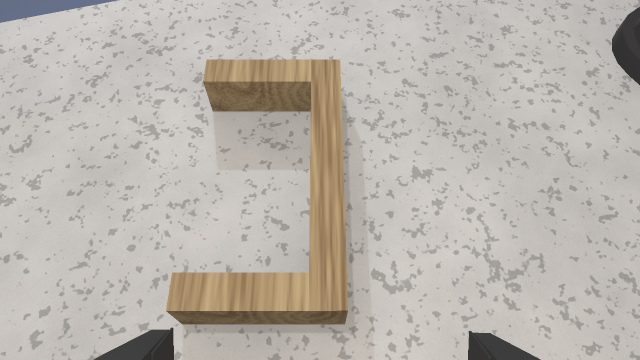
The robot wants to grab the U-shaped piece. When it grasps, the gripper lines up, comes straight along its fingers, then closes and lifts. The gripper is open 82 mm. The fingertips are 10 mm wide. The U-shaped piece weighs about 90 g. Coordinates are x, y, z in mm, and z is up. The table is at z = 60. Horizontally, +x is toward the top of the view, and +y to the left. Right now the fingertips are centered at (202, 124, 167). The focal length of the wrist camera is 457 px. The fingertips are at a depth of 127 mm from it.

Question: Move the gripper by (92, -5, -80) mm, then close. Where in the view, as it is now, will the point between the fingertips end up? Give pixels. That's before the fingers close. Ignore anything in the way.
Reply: (329, 190)

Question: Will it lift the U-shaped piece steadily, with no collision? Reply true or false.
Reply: true

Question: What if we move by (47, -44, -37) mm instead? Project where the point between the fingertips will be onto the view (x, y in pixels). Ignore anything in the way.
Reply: (430, 239)

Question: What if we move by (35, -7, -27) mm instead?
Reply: (338, 260)
